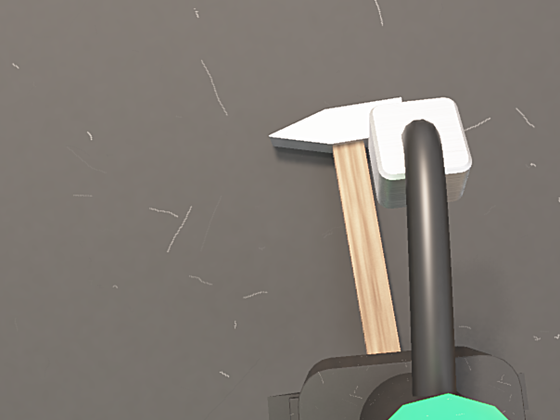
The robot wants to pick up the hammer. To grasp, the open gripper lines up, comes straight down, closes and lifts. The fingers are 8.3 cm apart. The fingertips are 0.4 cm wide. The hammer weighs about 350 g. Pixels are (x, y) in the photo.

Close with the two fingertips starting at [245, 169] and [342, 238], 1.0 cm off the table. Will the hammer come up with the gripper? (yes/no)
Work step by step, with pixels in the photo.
Way in: a finger hits the hammer at [347, 237].
Answer: no
